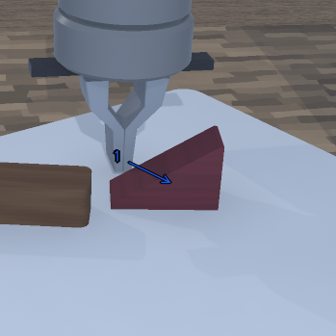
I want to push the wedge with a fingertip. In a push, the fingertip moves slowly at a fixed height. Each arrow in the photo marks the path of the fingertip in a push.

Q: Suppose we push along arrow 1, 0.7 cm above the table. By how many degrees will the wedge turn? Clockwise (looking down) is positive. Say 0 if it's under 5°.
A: -17
